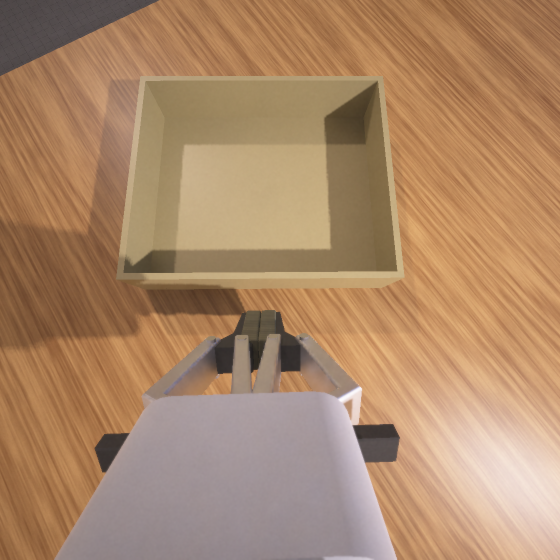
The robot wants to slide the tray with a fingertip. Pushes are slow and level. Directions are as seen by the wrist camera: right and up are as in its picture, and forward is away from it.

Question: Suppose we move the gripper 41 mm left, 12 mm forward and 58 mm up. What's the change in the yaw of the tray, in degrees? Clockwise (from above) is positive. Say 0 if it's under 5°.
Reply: 18

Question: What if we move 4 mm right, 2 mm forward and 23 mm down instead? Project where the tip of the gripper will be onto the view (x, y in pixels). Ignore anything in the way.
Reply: (269, 358)
